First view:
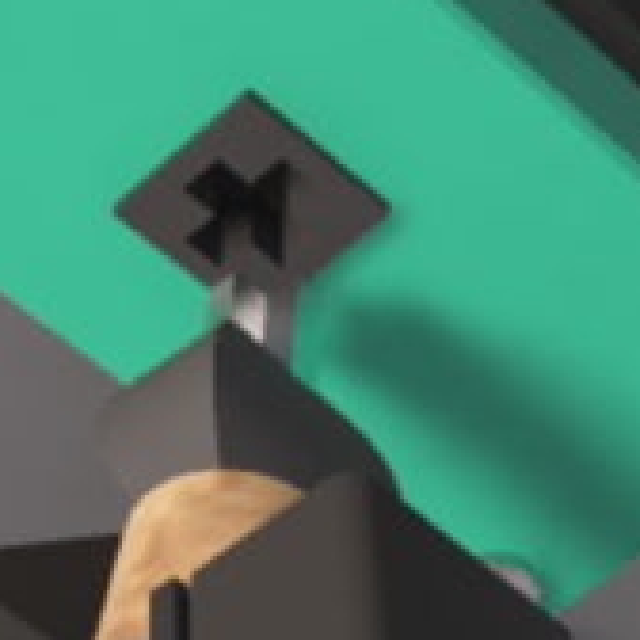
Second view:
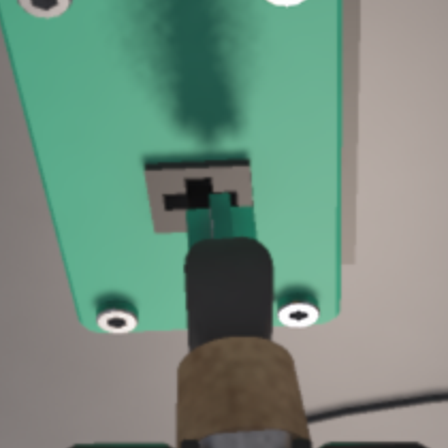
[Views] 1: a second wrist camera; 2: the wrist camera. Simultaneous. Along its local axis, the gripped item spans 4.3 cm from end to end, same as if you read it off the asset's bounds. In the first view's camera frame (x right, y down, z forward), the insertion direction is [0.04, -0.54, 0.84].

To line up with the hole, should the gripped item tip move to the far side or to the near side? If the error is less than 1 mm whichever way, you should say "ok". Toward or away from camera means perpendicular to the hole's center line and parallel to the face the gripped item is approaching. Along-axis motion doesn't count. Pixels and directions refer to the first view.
near side
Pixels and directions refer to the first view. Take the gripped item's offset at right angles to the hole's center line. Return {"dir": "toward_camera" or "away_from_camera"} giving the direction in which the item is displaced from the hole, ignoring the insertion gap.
{"dir": "away_from_camera"}
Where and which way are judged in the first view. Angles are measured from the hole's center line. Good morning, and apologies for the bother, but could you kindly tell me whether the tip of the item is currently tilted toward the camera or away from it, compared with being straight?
Toward
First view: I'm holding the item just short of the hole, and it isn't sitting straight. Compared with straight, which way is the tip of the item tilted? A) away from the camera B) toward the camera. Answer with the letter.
B
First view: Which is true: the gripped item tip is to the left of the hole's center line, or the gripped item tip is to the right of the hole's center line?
right
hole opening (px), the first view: (251, 214)
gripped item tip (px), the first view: (265, 315)
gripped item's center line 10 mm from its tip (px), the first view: (253, 431)
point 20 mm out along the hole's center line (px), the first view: (246, 432)
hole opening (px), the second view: (200, 201)
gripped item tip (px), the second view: (219, 213)
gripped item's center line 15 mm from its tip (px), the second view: (231, 330)
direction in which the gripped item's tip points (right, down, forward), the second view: [-0.07, -0.75, 0.66]
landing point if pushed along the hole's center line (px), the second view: (219, 181)
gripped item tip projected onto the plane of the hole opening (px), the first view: (266, 269)
